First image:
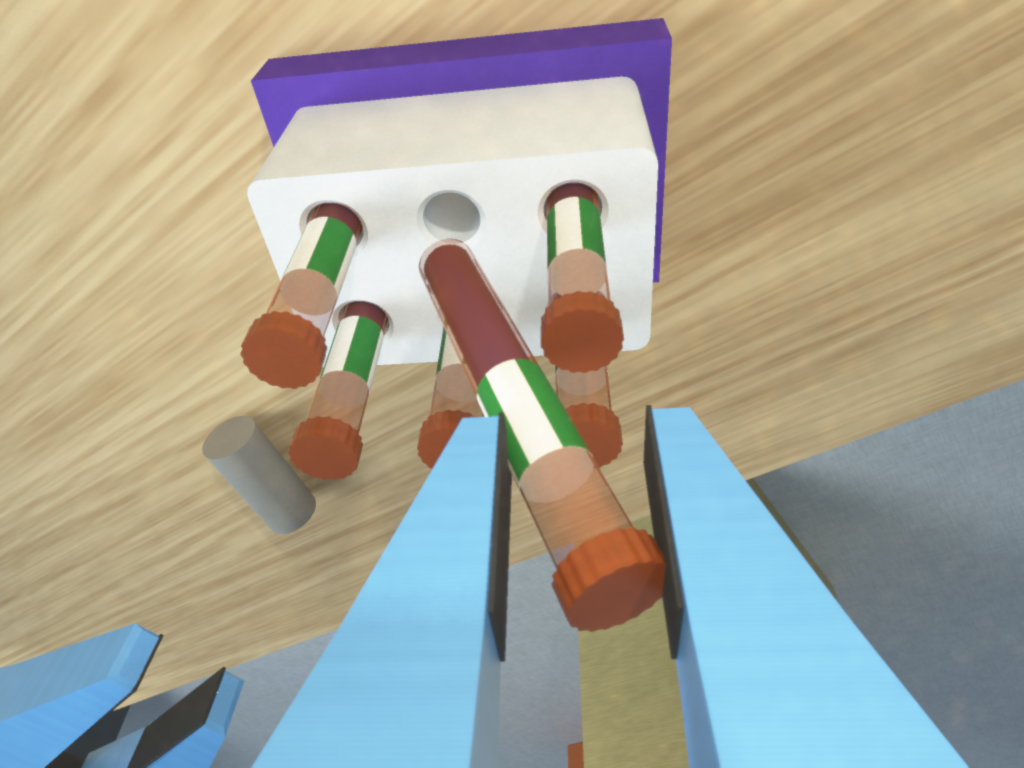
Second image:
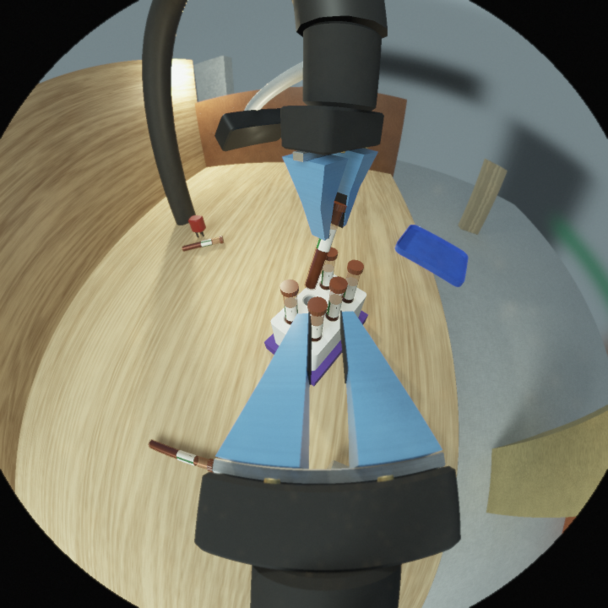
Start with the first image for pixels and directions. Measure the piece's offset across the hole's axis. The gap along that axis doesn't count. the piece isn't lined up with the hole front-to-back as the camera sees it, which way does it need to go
back, away from the camera

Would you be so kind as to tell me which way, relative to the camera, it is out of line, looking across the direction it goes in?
Toward the camera

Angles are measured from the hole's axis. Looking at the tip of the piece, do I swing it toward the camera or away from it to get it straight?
Toward

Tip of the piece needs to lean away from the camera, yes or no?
No

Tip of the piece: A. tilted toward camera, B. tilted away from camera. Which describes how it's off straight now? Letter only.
B

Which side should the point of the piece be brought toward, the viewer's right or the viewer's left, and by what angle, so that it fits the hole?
The viewer's right, 21°

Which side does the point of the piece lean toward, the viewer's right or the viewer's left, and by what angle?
The viewer's left, 21°
